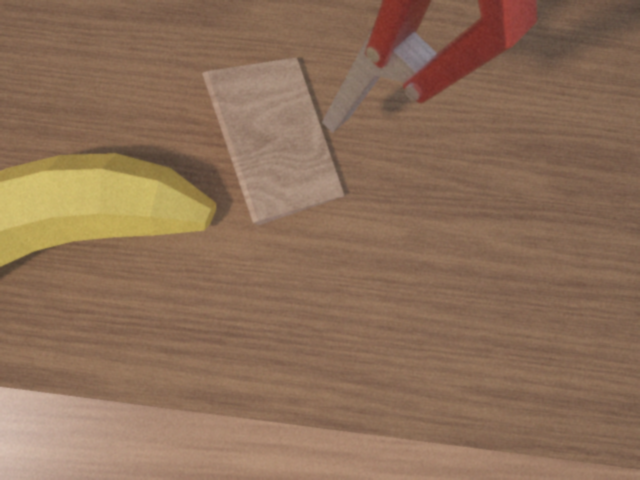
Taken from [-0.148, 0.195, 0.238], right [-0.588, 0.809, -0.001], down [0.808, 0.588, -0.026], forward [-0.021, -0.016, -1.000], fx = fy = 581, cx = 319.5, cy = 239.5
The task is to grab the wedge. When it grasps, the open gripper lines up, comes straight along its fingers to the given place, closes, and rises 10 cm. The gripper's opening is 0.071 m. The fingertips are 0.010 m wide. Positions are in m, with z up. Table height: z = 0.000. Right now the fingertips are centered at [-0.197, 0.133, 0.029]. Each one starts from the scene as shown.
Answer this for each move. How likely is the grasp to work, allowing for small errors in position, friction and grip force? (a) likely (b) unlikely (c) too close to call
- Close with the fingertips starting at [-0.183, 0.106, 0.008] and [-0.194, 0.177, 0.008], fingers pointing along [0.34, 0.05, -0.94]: b
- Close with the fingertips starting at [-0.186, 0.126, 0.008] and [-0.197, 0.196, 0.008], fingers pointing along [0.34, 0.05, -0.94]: b
